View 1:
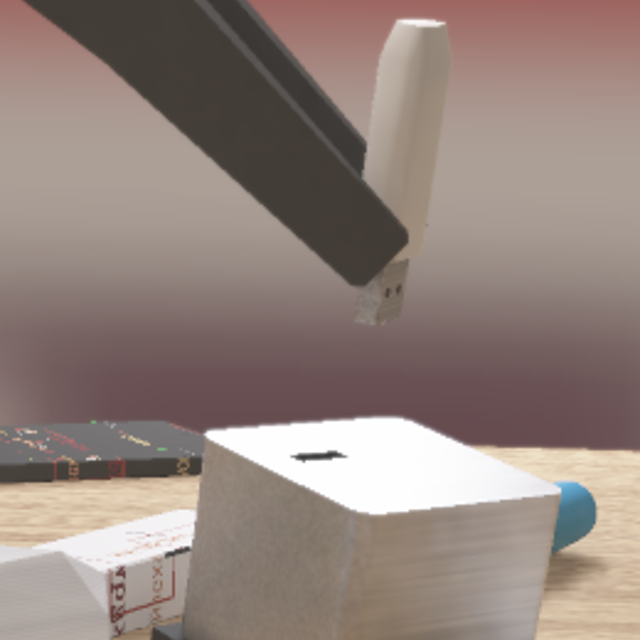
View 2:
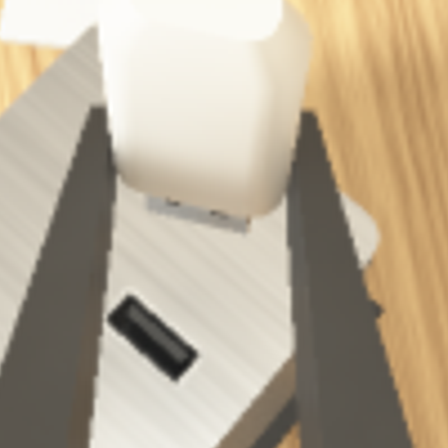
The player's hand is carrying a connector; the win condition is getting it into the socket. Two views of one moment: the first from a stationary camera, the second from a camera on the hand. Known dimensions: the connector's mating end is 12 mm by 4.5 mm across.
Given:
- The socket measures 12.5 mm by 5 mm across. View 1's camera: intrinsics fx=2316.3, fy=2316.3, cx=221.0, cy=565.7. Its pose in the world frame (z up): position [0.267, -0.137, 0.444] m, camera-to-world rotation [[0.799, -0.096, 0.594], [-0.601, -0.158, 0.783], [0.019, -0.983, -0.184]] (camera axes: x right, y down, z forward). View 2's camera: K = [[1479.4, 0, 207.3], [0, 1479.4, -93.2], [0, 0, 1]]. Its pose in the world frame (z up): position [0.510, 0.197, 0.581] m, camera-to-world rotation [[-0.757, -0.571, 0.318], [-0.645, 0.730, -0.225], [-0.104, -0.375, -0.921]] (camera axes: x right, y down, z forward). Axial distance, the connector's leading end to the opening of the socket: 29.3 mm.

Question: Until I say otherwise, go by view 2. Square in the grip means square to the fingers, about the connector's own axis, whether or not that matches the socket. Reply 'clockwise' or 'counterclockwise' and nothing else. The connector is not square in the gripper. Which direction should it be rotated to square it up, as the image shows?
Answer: counterclockwise
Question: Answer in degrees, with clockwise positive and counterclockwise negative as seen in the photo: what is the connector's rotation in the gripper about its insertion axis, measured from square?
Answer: +12°
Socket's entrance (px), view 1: [319, 456]
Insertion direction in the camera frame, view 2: [-0.01, 0.50, 0.87]
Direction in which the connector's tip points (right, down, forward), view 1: [-0.12, 0.94, 0.32]
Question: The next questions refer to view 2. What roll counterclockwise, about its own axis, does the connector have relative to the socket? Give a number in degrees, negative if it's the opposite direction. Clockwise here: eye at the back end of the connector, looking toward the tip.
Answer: 27
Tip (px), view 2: [200, 205]
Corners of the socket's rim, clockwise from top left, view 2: [129, 291], [201, 354], [175, 385], [103, 320]
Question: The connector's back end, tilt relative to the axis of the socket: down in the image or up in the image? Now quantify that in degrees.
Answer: 0°
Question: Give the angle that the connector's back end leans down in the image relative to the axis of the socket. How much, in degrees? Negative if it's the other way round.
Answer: 0
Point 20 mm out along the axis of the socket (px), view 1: [333, 354]
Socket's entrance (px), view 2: [152, 337]
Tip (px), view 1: [377, 318]
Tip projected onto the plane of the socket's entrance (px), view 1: [354, 471]
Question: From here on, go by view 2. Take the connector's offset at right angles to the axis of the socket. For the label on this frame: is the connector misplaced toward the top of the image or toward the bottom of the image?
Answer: Top
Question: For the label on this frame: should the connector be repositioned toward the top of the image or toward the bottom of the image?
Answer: Bottom
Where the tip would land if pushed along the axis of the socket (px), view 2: [198, 277]
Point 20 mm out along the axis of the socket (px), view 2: [148, 295]
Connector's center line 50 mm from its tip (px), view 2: [205, 16]
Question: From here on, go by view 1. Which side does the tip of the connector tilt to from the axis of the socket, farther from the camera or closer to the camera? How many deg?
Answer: 0°
